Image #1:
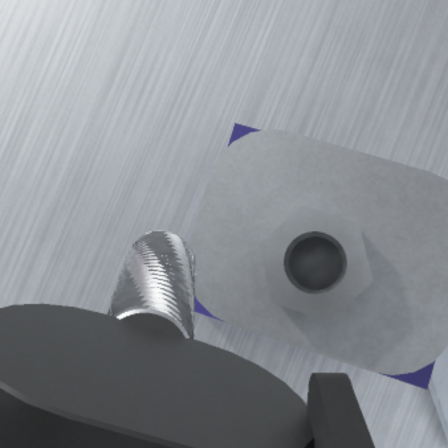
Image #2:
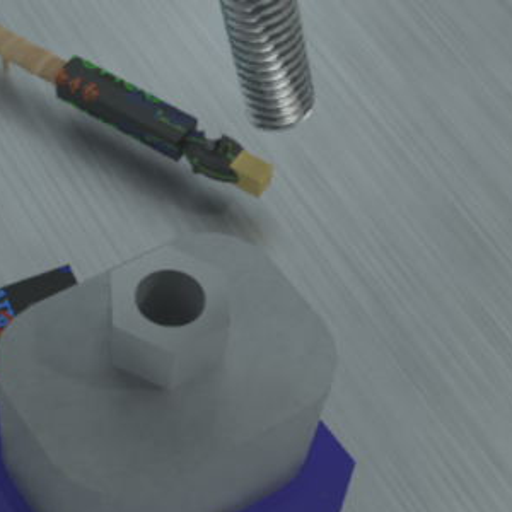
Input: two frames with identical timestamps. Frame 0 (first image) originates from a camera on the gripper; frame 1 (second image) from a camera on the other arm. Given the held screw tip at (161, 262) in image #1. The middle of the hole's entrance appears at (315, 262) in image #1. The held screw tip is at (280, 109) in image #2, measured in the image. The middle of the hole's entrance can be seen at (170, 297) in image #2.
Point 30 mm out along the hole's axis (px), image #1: (314, 261)
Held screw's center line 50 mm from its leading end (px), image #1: (130, 434)
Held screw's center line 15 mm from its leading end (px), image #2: (262, 20)
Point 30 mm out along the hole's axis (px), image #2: (189, 152)
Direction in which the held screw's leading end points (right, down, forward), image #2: [0.23, 0.53, 0.81]
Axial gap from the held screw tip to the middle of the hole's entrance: 22 mm
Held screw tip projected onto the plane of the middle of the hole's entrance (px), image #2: (258, 213)
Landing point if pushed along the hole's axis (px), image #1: (186, 262)
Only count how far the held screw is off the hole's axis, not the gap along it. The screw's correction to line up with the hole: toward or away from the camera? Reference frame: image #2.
Toward
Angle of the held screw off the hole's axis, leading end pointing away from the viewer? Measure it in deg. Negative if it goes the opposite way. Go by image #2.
-0.6
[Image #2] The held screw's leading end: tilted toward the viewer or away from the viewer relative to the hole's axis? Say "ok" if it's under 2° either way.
ok
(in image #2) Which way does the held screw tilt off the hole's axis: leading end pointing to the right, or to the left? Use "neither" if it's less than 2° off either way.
Right
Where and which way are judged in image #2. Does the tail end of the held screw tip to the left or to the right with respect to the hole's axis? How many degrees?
Left, 18.1°
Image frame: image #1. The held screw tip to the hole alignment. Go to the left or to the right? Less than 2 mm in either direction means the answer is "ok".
Right
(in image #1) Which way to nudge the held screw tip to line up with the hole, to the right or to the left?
Right
